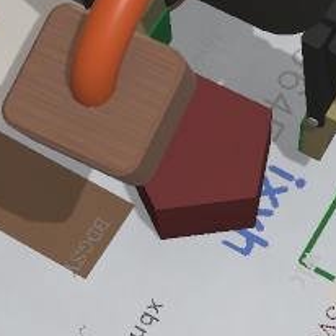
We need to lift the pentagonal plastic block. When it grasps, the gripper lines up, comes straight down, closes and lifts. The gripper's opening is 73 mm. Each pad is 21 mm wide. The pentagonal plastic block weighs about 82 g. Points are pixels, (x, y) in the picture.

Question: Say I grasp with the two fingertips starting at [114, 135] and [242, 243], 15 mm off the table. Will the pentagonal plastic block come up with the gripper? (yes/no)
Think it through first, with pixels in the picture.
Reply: Way in: clear.
The fingers overlap it by 18 mm from their tips.
Width at the pads: 54 mm
Once gripped, the pads press on it about 20° from head-on.
Weight: about 82 g
Center of mass: [198, 158], 16 mm horizontally from the middle of where it's gripped
The pads can hold that.
Answer: yes
